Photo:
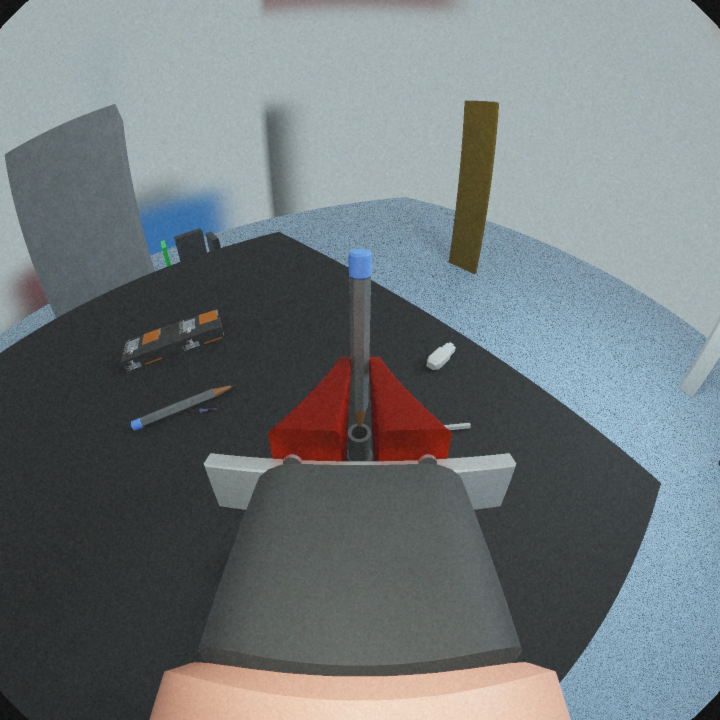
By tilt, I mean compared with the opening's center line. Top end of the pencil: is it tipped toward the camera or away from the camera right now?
away

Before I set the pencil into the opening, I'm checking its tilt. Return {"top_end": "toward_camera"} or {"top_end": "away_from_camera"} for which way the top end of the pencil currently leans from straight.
{"top_end": "away_from_camera"}

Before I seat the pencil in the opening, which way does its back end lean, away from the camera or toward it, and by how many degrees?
Away from the camera, by 3 degrees.

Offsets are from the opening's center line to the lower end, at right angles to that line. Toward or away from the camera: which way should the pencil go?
Away from the camera

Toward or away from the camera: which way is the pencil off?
Toward the camera
